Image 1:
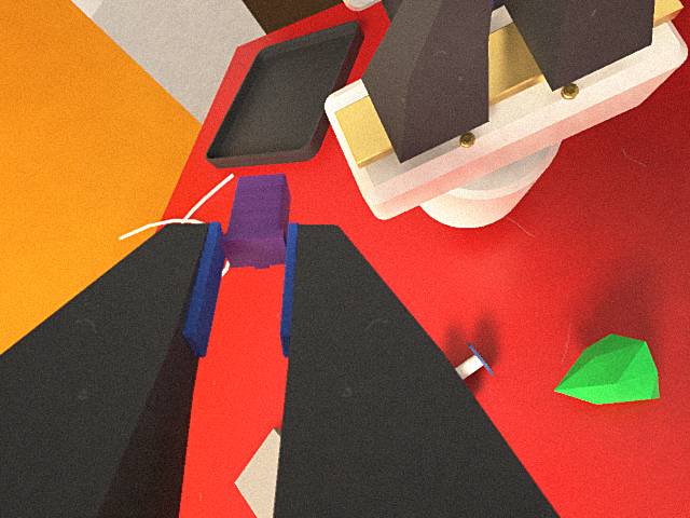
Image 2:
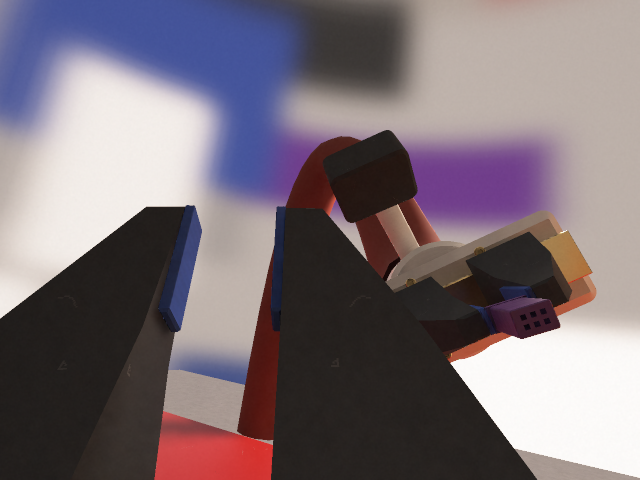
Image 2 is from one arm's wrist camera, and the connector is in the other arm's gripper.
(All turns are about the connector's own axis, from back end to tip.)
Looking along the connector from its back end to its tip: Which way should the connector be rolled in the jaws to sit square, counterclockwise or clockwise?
clockwise
